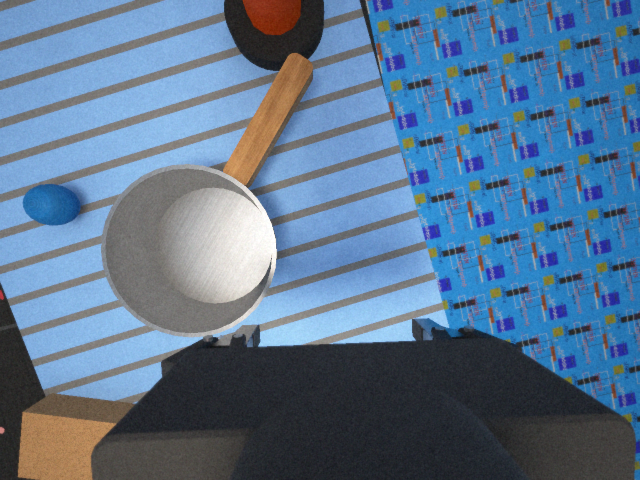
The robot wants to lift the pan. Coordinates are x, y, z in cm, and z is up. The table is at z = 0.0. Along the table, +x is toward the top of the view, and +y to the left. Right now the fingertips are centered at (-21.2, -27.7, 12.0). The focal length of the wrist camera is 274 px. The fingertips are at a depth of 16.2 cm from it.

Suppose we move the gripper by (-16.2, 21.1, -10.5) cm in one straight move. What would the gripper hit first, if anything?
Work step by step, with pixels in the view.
Path of the gripper's tip: (336, 330) to (117, 446)
Height above the table: 12.0 cm to 1.5 cm
After 25.0 cm, a finger hits the sponge at (86, 445).
Answer: The sponge

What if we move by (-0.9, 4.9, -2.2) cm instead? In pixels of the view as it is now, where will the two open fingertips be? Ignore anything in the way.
(192, 332) and (327, 327)

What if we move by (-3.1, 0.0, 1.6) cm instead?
(255, 401) and (420, 394)

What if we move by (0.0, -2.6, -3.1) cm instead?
(305, 314) and (433, 310)

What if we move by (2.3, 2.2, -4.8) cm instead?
(243, 277) and (362, 273)
